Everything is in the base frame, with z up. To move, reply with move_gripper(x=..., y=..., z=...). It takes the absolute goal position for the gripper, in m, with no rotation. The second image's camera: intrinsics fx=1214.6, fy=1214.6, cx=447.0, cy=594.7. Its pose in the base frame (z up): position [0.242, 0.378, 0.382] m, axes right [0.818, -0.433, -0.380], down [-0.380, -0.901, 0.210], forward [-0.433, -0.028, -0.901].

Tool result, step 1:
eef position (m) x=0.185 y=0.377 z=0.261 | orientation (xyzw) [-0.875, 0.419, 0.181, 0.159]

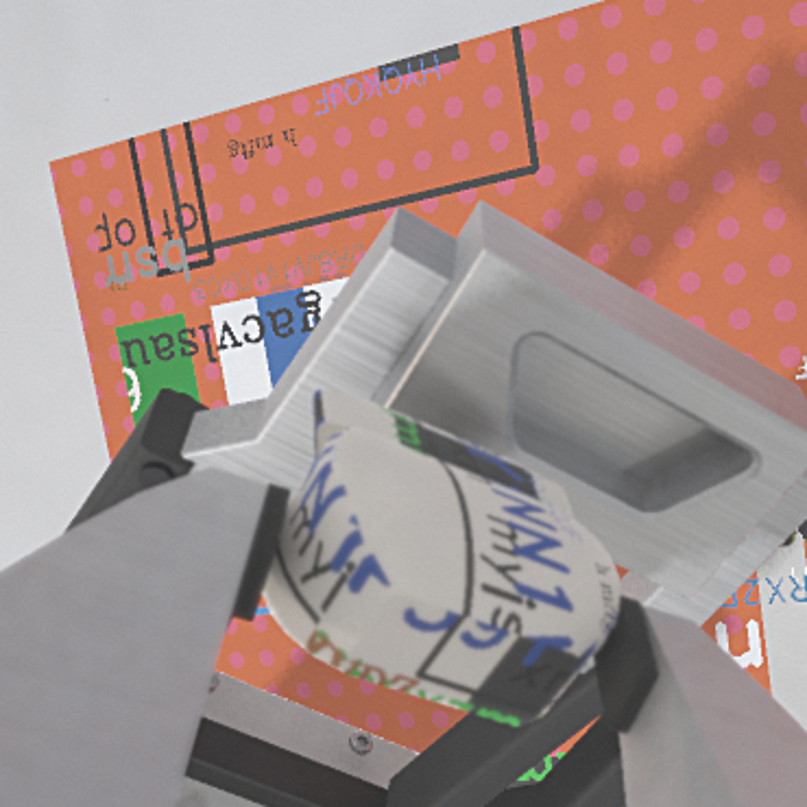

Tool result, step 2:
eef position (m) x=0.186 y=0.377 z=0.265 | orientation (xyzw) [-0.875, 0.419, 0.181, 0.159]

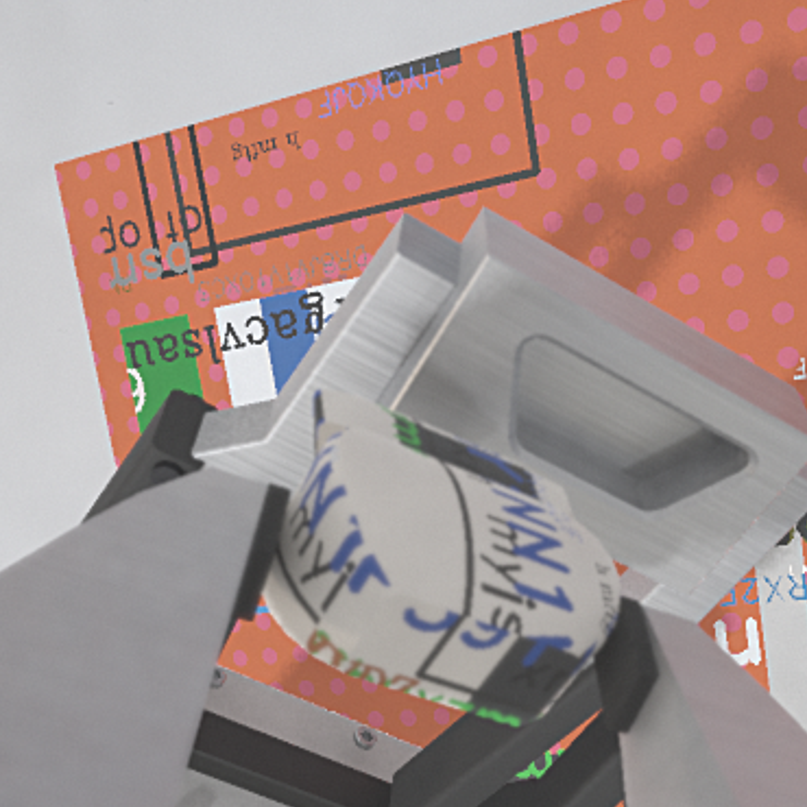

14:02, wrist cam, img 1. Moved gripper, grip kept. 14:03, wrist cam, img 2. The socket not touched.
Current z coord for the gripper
0.265
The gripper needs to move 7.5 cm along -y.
move_gripper(x=0.186, y=0.302, z=0.265)
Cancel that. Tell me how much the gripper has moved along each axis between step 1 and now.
x=0.001 y=0.000 z=0.004
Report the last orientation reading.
[-0.875, 0.419, 0.181, 0.159]
